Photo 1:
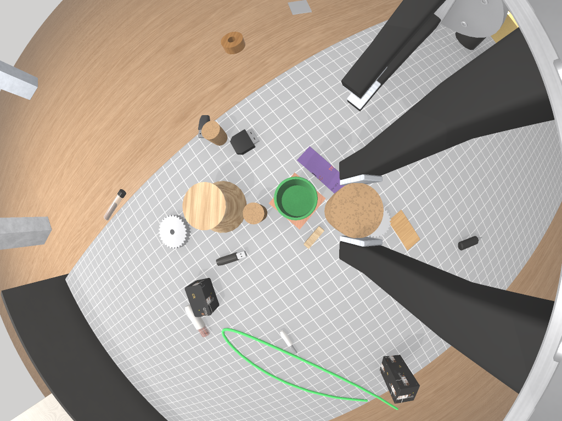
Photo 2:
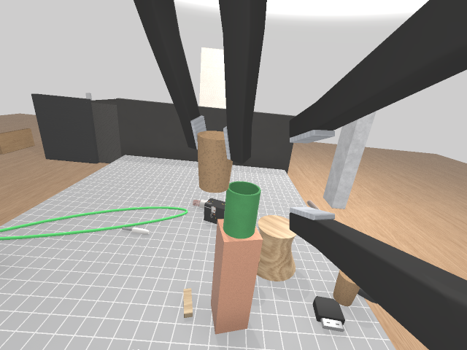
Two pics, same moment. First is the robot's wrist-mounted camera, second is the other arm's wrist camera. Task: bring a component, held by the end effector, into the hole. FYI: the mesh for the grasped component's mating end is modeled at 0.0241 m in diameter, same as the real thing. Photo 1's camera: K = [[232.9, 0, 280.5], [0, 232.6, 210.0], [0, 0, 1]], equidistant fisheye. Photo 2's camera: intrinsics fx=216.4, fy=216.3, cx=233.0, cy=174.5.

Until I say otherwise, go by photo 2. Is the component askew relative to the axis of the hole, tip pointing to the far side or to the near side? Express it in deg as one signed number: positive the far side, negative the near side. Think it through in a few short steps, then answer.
If it were straight, the component would be seen about 66° from end-on
It's seen about 64° from end-on
Its upper end leans 66 - 64 = 2° to the near side, so its tip points to the far side
Answer: +2

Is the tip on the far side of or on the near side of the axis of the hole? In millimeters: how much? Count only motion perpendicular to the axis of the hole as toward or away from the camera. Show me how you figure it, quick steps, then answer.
Tip at x=214, y=186, hole at x=243, y=187
Gap along the axis ≈ 7.5 mm
Pushed straight in, it lands at x=213, y=195
Its miss has a component of 10.2 px to the near side
Scale that way ≈ 0.55 px/mm
Offset = 10.2 / 0.55 = 18.5 mm
Answer: near side, 18.5 mm
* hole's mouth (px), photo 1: x=295, y=198
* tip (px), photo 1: x=341, y=211
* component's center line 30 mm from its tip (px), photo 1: x=353, y=210
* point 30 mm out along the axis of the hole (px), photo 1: x=294, y=195
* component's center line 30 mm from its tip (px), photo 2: x=216, y=146
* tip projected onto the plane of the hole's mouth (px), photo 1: x=339, y=211
